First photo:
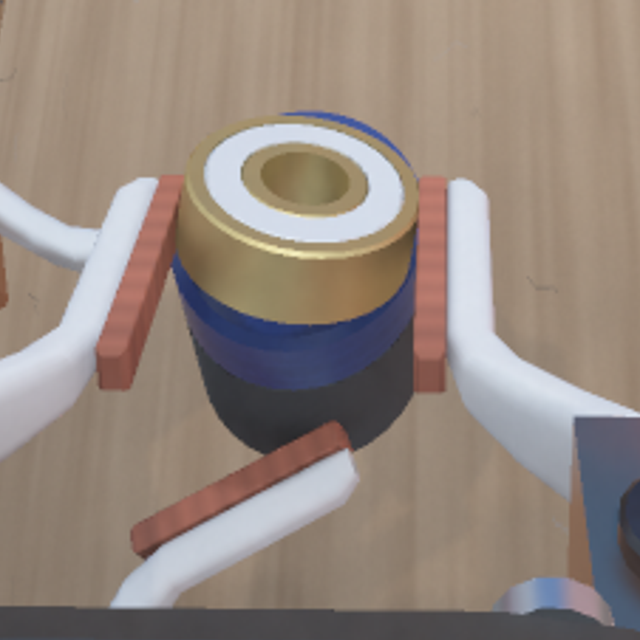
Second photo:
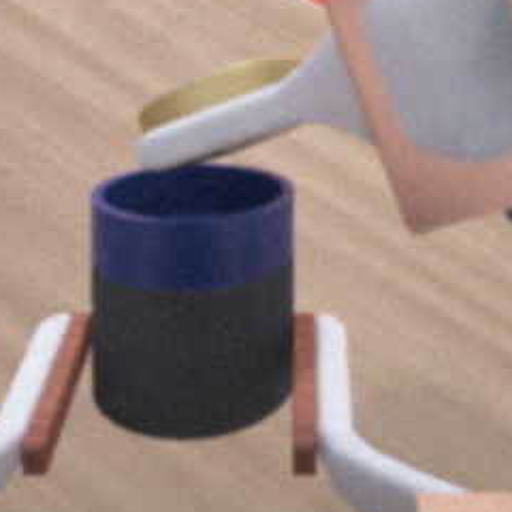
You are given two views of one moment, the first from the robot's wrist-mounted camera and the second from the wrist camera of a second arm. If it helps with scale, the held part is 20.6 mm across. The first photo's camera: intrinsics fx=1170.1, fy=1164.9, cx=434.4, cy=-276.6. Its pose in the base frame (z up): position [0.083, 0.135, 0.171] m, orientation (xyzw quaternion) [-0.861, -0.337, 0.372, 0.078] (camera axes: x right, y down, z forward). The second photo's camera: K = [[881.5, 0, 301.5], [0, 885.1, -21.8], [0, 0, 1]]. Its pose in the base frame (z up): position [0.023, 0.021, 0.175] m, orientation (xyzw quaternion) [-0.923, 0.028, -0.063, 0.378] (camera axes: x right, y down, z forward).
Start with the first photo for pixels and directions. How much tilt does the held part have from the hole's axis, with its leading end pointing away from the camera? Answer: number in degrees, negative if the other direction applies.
-23
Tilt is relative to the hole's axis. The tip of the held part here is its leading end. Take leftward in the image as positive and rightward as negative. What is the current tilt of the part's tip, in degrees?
16°
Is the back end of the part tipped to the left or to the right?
right
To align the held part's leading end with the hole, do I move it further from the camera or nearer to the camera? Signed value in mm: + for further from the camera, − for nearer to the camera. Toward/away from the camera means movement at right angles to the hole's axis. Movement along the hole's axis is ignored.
5.5
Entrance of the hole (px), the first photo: (298, 221)
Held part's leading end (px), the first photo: (293, 241)
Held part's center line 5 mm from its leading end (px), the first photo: (303, 190)
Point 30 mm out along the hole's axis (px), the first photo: (269, 17)
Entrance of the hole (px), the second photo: (193, 189)
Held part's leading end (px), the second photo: (237, 139)
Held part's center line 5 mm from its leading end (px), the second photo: (224, 99)
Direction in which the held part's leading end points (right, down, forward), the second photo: [0.33, 0.90, -0.29]
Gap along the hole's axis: 6.4 mm
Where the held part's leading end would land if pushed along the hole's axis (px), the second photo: (237, 193)
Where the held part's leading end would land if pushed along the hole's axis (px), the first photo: (299, 278)
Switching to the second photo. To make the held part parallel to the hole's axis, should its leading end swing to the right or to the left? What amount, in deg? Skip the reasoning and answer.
17° left
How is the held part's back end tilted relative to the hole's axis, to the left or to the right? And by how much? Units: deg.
17° left
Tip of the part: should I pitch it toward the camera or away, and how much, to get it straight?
Away, 23°
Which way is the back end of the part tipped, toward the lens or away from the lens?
Away from the lens
